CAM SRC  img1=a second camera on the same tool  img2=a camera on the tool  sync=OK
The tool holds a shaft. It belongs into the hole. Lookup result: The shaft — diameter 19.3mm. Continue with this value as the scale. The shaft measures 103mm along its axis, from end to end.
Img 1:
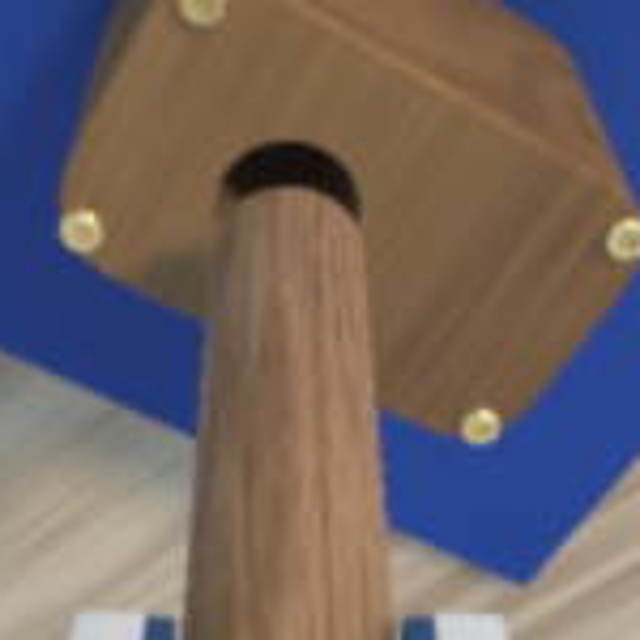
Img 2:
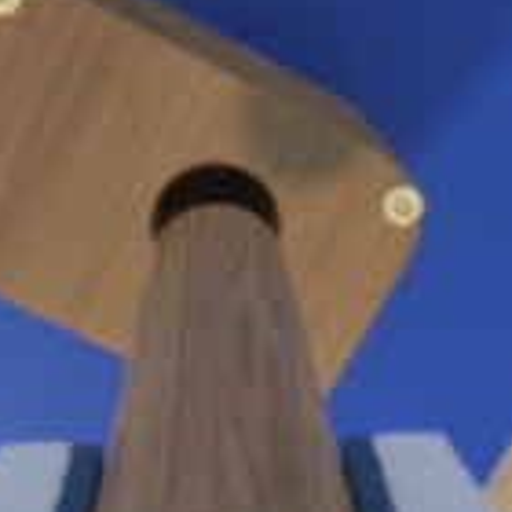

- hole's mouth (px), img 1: (287, 209)
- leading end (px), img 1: (287, 256)
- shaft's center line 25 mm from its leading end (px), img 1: (287, 367)
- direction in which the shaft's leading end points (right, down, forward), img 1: [-0.01, -0.64, 0.77]
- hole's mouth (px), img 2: (215, 227)
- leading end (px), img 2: (216, 272)
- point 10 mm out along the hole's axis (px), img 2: (215, 244)
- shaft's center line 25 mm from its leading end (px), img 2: (218, 321)
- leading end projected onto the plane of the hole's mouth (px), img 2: (216, 241)
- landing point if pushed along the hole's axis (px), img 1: (287, 195)
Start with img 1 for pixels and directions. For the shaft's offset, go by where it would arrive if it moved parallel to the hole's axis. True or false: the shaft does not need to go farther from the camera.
False
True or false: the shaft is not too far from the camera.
True
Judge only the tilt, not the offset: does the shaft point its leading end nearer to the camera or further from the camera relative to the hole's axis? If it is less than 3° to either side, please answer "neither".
neither
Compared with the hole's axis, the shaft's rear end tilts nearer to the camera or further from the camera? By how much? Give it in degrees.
2° further
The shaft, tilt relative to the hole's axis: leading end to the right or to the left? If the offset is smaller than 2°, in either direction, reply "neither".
neither
